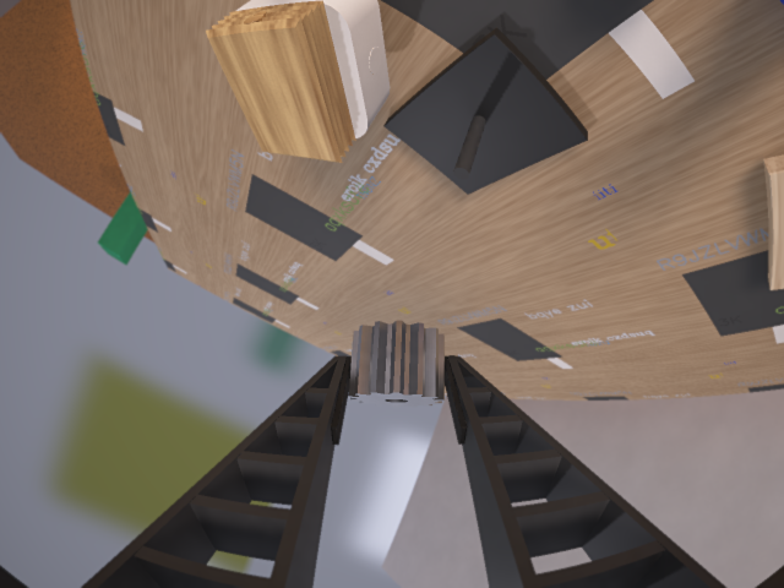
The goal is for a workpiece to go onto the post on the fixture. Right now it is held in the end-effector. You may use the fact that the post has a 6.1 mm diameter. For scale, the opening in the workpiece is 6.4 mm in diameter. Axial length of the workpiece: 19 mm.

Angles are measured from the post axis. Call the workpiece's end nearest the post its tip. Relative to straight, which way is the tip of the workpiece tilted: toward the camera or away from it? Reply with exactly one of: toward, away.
away
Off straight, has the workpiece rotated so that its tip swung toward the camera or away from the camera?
Away from the camera
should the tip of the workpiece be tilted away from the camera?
no
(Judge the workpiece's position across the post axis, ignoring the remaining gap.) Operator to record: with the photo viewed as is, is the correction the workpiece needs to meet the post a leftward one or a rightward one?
Rightward
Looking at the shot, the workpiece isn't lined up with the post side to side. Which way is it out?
Left
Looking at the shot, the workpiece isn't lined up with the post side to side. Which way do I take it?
Right
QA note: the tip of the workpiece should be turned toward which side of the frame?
Right
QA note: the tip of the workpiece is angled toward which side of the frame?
Left
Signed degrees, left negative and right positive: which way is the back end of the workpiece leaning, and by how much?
+17°
